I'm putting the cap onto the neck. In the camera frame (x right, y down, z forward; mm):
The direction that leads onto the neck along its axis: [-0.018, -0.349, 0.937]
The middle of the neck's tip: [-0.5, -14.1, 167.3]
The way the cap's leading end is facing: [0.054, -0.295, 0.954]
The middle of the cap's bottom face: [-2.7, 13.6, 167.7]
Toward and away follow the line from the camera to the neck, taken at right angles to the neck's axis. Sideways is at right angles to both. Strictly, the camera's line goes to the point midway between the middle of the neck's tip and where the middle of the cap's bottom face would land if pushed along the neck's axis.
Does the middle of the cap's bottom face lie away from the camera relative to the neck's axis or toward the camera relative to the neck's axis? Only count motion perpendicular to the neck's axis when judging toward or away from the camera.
away
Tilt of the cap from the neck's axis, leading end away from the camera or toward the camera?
away
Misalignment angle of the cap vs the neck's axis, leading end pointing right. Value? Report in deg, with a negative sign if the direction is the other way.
4
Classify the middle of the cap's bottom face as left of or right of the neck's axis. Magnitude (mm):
left, 3 mm
